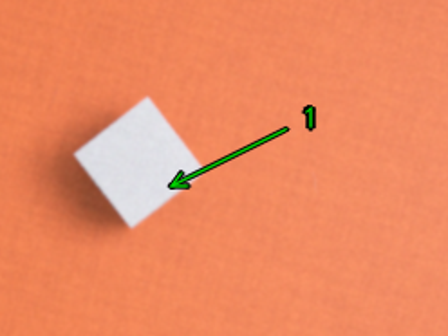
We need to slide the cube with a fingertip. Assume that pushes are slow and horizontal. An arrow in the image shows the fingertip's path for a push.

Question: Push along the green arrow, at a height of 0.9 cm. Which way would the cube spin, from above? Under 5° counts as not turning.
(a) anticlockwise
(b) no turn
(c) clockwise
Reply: c
